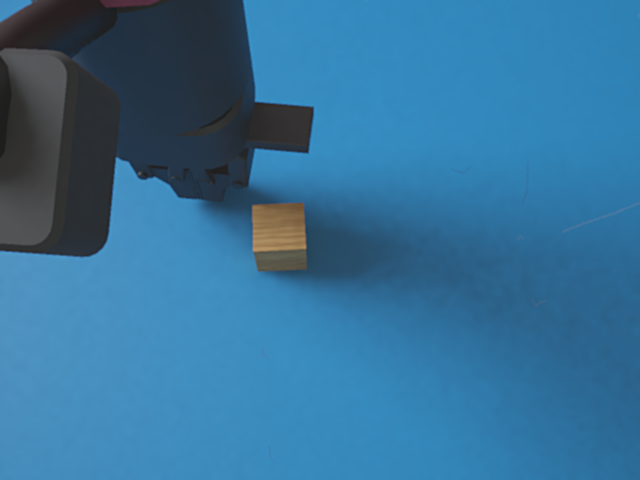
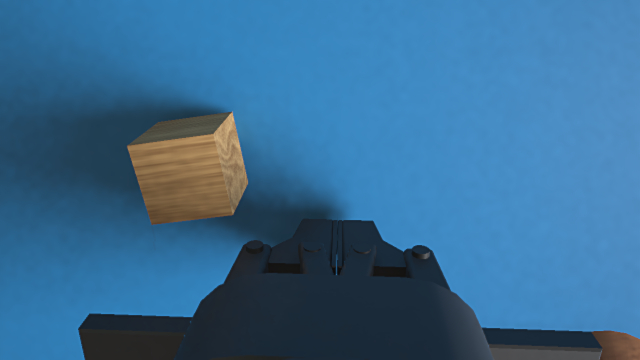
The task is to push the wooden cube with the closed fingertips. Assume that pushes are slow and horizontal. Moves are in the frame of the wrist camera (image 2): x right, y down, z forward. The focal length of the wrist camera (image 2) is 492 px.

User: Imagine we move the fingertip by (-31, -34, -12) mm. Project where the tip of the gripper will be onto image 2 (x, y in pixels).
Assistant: (231, 133)

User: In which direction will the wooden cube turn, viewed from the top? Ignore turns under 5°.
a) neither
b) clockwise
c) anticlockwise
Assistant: c

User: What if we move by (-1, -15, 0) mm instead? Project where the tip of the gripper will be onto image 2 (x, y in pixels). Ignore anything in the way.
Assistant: (333, 197)

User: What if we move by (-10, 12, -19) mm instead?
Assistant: (303, 298)

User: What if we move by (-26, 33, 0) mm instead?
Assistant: (252, 352)
